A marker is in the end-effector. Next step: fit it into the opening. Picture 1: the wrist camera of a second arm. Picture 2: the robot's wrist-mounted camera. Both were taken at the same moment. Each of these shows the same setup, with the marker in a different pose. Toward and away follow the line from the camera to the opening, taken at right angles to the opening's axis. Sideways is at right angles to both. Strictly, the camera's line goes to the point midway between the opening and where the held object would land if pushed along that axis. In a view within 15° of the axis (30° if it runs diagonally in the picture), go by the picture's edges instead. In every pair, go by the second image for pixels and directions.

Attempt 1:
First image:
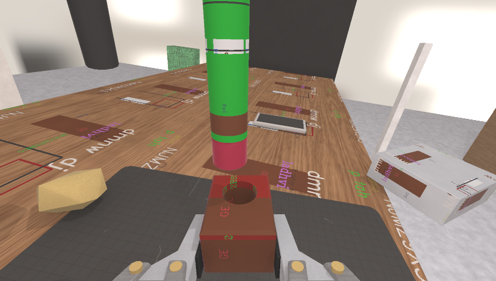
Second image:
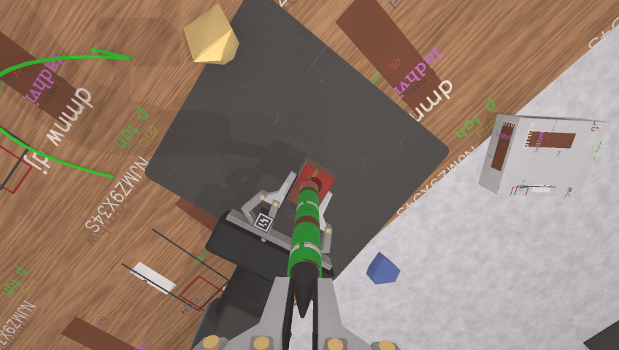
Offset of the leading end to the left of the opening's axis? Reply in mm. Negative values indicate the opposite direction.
3.5

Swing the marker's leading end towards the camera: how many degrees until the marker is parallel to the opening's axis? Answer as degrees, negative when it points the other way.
0

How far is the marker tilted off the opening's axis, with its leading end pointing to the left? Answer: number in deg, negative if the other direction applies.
1
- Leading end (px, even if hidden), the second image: (308, 188)
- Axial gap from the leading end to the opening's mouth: 17.4 mm

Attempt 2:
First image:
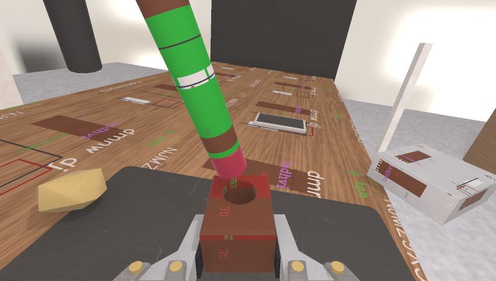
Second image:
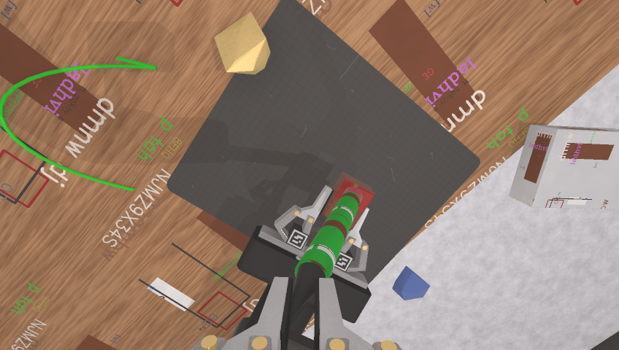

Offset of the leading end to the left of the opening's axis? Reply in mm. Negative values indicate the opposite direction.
-3.5

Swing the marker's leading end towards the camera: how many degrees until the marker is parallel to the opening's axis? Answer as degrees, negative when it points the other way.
7

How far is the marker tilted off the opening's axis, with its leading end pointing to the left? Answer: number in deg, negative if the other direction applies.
-15
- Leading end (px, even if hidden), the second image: (353, 195)
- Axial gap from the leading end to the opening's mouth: 8.7 mm

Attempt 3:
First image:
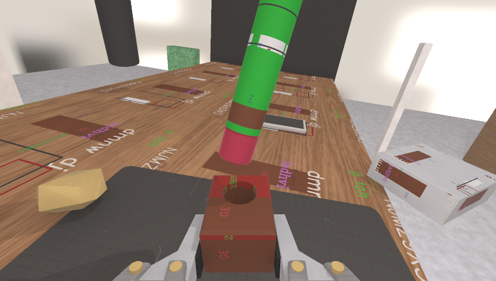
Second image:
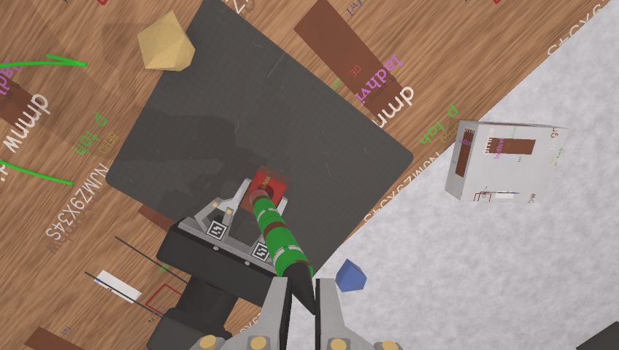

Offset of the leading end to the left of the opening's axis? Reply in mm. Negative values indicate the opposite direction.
2.3

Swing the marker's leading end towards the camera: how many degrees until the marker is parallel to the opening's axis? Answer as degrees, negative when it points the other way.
12

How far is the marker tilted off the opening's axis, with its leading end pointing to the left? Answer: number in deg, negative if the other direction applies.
16
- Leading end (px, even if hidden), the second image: (258, 198)
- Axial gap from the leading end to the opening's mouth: 19.6 mm
